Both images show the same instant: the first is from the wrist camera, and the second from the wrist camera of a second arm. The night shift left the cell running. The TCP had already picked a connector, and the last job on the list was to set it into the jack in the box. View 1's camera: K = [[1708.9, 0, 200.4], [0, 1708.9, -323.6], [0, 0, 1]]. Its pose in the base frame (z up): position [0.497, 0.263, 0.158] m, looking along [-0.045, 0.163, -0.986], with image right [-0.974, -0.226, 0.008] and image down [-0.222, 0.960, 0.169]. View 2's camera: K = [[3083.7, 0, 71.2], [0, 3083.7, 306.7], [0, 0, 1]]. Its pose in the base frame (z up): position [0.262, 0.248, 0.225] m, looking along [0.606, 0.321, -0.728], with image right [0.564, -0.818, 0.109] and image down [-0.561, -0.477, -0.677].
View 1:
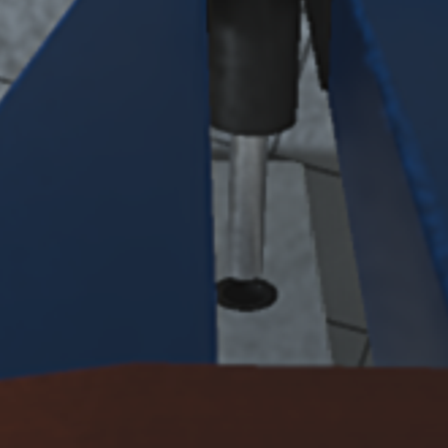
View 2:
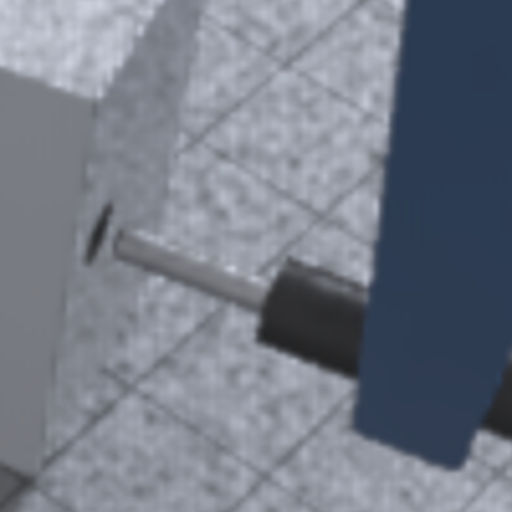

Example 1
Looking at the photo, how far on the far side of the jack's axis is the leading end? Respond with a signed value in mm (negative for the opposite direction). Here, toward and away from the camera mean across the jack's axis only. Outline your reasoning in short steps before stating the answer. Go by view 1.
View 1: leading end at (244, 275), jack at (244, 293)
View 2: leading end at (117, 240), jack at (98, 234)
Let g be the gap along the axis, d the offset away from view 1's camera, and s the offset to the right in view 1
s ≈ -0.1 mm
In view 1 it looks 1.9 mm out along the axis: 0.87 g + 0.49 d = 1.9
In view 2 it looks -0.1 mm across the axis (down is positive): 0.72 d + 0.69 s = -0.1
Solving: g = 2.2 mm, d = 0.0 mm
=> 0.0
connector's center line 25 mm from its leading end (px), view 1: (252, 53)
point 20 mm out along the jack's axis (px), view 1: (249, 117)
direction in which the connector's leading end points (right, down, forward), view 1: [-0.03, 0.99, 0.17]
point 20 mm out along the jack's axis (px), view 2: (271, 299)
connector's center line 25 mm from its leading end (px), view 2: (333, 323)
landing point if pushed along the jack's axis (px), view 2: (98, 233)
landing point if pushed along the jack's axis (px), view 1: (243, 293)

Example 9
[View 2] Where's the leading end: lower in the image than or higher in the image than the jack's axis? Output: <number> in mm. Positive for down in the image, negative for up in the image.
-0.1
